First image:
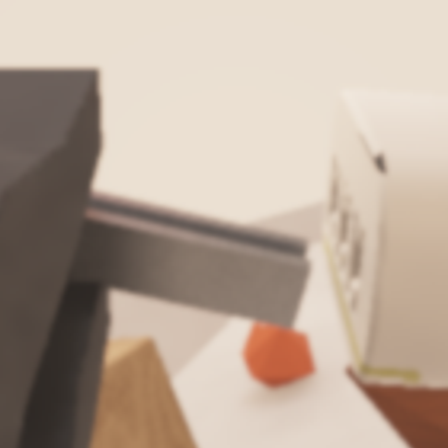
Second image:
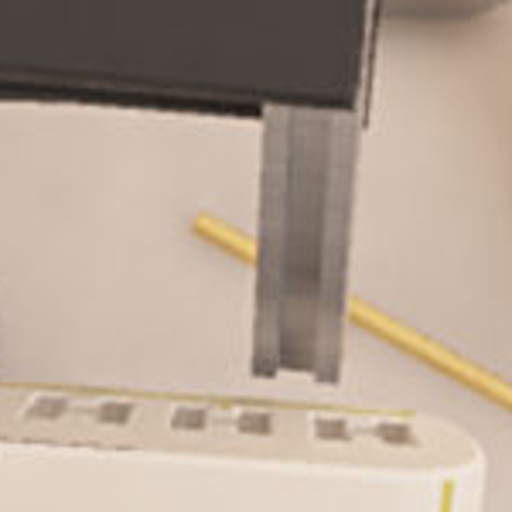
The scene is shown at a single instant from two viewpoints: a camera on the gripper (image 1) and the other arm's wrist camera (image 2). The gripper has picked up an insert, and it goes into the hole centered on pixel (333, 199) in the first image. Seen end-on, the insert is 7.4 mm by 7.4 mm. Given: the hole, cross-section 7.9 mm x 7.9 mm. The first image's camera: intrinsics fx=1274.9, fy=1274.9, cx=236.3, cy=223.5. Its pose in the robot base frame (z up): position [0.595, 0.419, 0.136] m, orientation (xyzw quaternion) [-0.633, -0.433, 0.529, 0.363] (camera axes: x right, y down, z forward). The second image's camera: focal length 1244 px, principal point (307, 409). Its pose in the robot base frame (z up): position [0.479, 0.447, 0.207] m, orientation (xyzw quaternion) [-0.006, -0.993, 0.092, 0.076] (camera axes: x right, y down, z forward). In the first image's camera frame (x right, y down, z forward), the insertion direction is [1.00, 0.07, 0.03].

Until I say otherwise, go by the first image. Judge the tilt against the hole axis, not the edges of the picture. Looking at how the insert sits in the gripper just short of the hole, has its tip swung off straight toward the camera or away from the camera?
Its tip has swung 4° away from the camera.
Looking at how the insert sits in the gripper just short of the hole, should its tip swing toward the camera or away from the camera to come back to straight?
Its tip should swing 4° toward the camera.
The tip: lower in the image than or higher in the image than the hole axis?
Lower
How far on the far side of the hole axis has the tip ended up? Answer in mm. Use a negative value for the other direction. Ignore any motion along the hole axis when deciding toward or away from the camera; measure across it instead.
-3
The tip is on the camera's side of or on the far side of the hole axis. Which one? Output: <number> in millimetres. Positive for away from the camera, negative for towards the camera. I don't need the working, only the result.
-3
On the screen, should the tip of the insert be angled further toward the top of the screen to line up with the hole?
Yes
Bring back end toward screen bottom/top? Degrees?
Toward screen bottom, 9°
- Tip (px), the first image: (301, 284)
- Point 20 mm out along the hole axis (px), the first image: (148, 186)
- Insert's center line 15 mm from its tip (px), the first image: (163, 252)
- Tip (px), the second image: (299, 365)
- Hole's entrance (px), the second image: (362, 428)
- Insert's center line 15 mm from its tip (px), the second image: (310, 194)
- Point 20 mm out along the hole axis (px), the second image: (387, 178)
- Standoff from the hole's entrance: 3 mm
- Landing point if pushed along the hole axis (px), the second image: (296, 399)
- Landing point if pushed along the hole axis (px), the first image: (330, 286)
